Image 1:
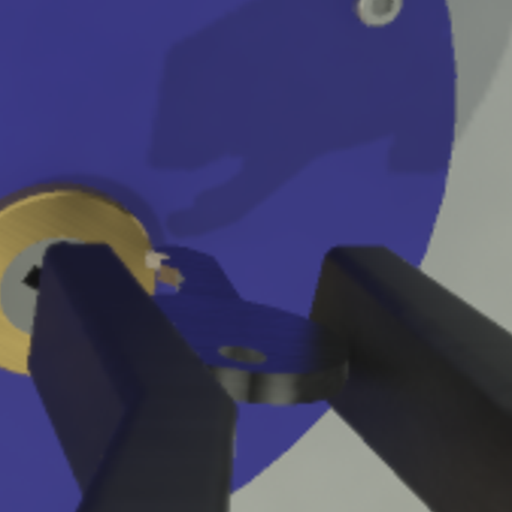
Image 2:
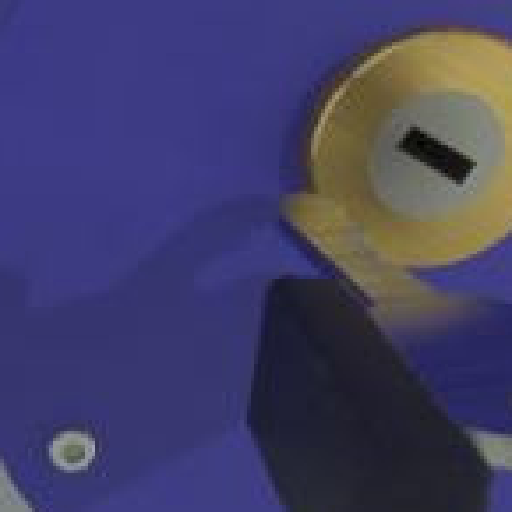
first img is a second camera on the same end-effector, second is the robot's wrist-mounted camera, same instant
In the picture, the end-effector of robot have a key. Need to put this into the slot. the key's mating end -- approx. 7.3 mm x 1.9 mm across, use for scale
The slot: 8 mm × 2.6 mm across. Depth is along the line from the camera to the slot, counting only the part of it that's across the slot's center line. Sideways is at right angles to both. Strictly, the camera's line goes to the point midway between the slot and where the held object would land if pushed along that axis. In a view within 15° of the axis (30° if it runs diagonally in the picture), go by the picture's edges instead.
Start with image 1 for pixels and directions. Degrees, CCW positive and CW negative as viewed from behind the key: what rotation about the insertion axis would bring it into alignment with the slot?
-28°

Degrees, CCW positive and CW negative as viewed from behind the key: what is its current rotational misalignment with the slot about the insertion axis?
28°

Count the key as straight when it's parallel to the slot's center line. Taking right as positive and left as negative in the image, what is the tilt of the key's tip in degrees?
5°

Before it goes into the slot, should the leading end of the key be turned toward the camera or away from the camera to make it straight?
toward

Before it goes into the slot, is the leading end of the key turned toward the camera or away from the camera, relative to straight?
away
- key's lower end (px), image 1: (174, 253)
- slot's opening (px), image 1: (55, 288)
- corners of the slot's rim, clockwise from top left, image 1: (34, 264), (88, 293), (75, 311), (21, 282)
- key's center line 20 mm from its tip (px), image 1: (206, 310)
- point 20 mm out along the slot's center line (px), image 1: (113, 373)
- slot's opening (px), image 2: (436, 155)
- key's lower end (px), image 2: (295, 202)
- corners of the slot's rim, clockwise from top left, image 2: (412, 124), (476, 162), (459, 185), (395, 147)
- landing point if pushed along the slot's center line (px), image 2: (293, 200)
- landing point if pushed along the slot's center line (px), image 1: (173, 251)

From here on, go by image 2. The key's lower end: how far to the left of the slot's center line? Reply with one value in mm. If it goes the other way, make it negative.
13.5
